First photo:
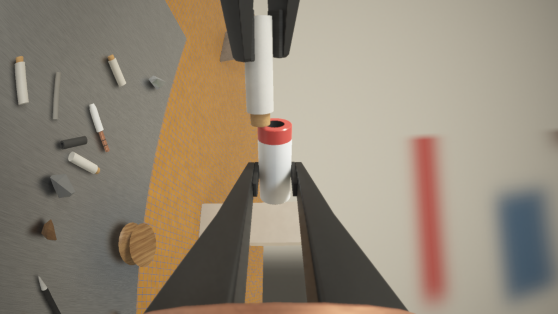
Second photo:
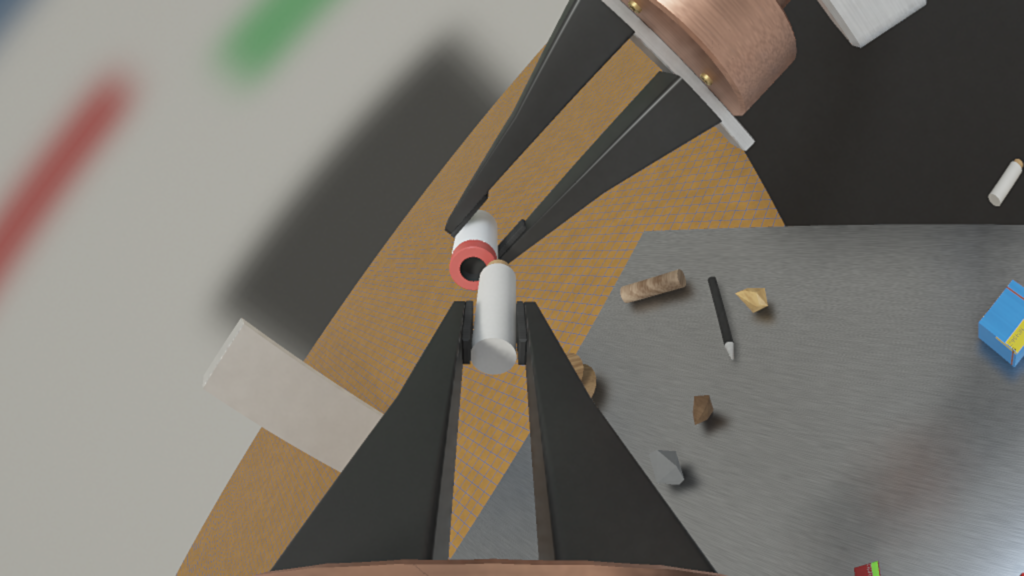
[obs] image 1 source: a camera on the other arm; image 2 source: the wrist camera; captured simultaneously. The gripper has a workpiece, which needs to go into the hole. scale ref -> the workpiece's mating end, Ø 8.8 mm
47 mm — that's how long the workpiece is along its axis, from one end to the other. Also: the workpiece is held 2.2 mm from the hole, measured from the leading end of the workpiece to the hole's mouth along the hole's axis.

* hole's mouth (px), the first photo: [274, 123]
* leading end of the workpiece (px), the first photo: [260, 124]
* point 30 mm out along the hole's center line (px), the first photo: [274, 60]
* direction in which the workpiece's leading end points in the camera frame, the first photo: [0.01, 0.91, 0.42]
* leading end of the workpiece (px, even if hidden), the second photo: [498, 270]
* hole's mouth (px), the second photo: [473, 269]
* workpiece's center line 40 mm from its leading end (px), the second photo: [494, 339]
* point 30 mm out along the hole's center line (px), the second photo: [468, 312]
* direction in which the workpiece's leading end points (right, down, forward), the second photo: [0.01, -0.49, 0.87]
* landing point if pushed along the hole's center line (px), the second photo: [498, 268]
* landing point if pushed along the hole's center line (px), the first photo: [260, 128]
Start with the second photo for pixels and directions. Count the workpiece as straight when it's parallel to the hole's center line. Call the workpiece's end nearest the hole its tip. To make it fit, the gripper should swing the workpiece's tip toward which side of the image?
Left
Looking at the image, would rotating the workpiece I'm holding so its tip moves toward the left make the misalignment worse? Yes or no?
No
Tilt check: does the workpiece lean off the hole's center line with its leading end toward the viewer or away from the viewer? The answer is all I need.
toward
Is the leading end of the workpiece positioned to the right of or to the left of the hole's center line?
right
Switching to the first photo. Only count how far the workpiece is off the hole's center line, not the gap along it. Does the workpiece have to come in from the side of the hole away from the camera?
No
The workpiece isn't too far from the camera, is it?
No, it isn't.
